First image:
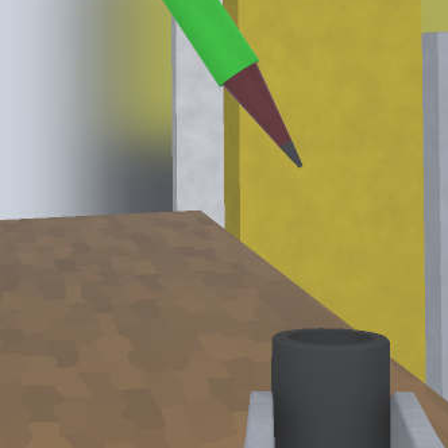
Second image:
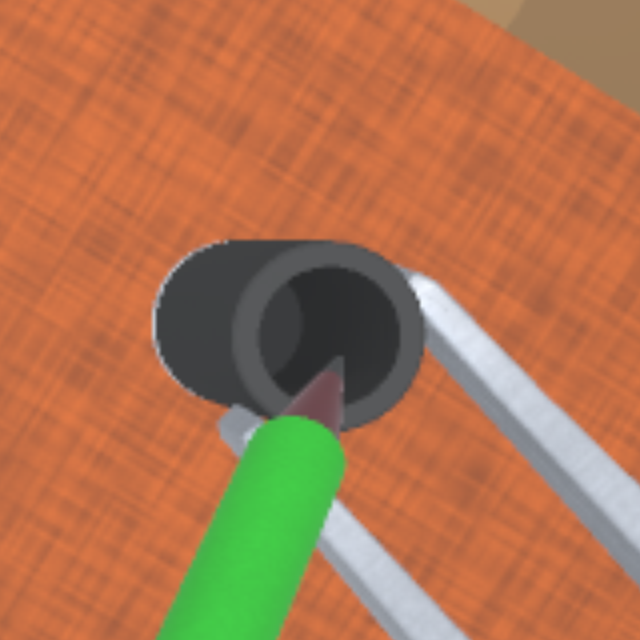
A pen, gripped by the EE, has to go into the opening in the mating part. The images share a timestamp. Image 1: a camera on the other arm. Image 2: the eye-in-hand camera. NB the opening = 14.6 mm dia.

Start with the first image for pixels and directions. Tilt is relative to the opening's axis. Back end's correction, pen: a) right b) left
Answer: a
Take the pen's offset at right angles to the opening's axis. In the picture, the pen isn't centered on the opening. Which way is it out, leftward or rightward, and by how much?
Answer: Leftward, 5 mm
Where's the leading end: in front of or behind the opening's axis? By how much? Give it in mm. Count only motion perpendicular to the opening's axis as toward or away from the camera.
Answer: behind, 3 mm
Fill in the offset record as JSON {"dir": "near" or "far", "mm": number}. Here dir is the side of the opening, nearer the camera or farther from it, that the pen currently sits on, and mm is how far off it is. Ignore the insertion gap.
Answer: {"dir": "far", "mm": 3}
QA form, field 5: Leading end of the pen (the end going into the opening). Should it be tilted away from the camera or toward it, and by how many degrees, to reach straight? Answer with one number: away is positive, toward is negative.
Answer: -4°
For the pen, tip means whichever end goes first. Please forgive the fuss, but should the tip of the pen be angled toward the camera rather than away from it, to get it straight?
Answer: Yes
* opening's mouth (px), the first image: (330, 337)
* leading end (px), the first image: (301, 166)
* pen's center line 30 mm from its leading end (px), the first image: (208, 27)
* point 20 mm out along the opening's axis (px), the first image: (330, 217)
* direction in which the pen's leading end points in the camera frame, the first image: [0.55, 0.83, -0.10]
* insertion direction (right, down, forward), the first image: [-0.01, 0.99, -0.14]
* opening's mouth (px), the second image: (329, 337)
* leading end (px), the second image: (339, 359)
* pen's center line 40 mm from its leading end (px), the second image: (244, 575)
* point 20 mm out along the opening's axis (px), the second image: (378, 344)
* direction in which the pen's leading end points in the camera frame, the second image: [0.40, -0.45, 0.79]
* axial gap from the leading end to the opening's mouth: 29 mm
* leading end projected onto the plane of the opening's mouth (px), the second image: (272, 347)
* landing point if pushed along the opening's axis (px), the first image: (300, 333)
